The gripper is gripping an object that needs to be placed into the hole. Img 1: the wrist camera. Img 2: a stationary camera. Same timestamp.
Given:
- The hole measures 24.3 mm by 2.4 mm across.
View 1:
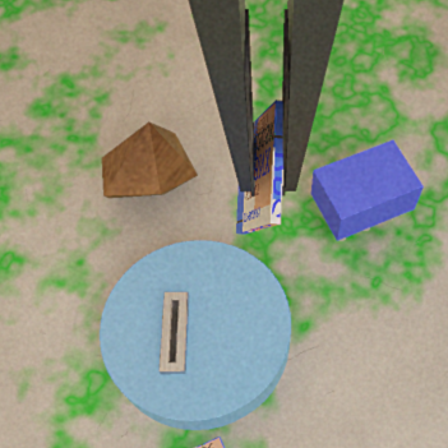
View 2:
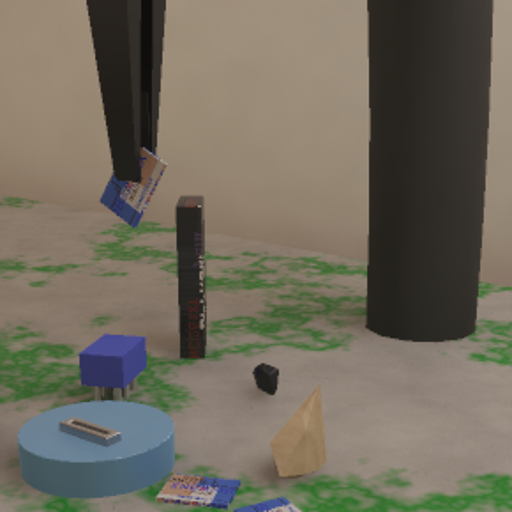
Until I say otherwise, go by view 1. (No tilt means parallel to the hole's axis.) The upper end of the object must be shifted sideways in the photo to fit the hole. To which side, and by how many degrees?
Left, 8.7°
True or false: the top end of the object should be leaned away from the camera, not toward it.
True
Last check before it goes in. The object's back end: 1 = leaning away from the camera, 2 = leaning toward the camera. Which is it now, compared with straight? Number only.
2
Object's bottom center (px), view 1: (242, 184)
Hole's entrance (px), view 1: (173, 330)
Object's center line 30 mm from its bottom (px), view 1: (275, 163)
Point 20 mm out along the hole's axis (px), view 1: (165, 310)
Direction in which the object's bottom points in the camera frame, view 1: [-0.28, 0.01, 0.96]
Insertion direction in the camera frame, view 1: [-0.02, 0.42, 0.91]
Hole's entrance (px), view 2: (89, 427)
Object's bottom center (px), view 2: (117, 214)
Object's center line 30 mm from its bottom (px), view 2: (146, 154)
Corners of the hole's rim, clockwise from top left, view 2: (69, 421), (73, 420), (110, 432), (106, 434)
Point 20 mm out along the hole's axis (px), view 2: (86, 386)
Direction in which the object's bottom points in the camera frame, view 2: [-0.47, 0.82, 0.32]
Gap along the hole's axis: 93 mm
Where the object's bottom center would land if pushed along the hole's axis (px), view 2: (127, 405)
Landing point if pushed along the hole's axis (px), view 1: (252, 318)
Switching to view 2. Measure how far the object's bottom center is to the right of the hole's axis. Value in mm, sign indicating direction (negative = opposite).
18
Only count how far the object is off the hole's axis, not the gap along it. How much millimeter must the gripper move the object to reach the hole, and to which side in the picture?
18 mm to the left
